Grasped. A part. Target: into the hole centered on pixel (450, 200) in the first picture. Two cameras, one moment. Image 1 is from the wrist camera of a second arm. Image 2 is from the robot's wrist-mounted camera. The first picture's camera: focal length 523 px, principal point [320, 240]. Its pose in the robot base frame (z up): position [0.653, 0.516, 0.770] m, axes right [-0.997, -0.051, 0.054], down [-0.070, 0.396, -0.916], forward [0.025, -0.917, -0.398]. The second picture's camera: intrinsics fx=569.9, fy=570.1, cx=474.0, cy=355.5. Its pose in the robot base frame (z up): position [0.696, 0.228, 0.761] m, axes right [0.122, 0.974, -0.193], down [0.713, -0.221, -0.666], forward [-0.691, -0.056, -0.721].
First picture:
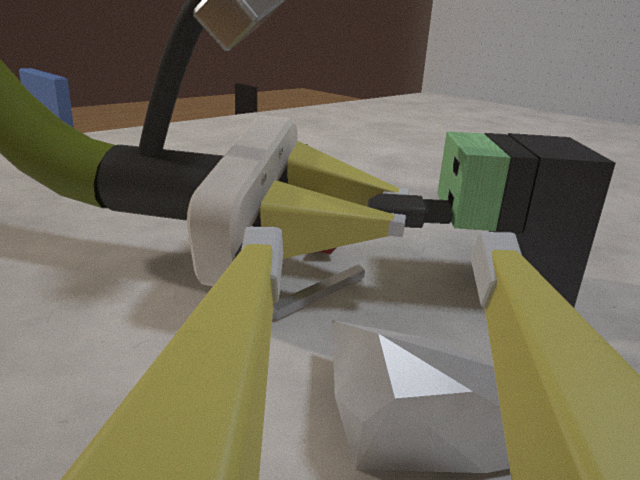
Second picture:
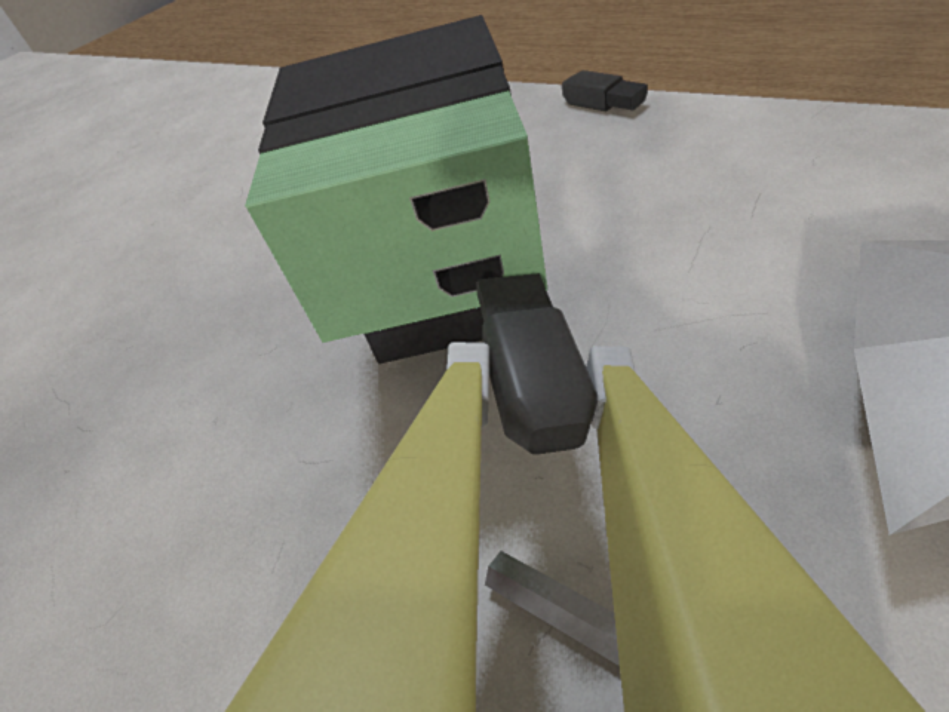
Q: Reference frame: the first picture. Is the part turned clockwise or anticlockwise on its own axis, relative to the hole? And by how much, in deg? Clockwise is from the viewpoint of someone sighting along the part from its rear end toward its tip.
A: Clockwise, 11 degrees
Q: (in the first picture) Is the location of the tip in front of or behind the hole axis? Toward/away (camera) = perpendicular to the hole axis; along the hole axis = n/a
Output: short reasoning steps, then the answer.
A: The first picture: tip at [449, 213], hole at [450, 200]
The second picture: tip at [507, 288], hole at [470, 277]
Let g be the gap along the axis, d the offset away from the first picture's camera, and s the offset downward in the first picture
s ≈ 7.4 mm
In the first picture it looks 0.1 mm out along the axis: 0.98 g + 0.21 d = 0.1
In the second picture it looks 8.5 mm across the axis (right is positive): -0.93 d + 0.37 s = 8.5
Solving: g = 1.4 mm, d = -6.2 mm
Answer: In front
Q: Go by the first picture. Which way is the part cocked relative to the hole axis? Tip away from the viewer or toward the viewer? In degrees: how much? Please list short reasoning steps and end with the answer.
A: If it were straight, the part would be seen about 78° from end-on
It's seen about 75° from end-on
Its rear end leans 78 - 75 = 3° toward the viewer, so its tip points away from the viewer
Answer: Away, 3 degrees
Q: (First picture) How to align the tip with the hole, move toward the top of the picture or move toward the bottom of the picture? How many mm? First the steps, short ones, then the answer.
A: Tip at [449, 213], hole at [450, 200]
Gap along the axis ≈ 1.4 mm
Pushed straight in, it lands at [451, 213]
Its miss has a component of 12.9 px toward the bottom of the picture
Scale that way ≈ 1.74 px/mm
Offset = 12.9 / 1.74 = 7.4 mm
Answer: Up, 7.4 mm
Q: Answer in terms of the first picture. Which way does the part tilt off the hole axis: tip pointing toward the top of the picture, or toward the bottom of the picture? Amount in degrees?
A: Up, 1 degree
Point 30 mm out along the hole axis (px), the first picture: [399, 196]
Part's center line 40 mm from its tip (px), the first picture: [379, 209]
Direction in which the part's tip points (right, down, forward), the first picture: [1.00, 0.05, 0.02]
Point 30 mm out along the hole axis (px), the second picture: [487, 366]
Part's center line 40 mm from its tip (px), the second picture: [550, 413]
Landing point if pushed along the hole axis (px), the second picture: [506, 285]
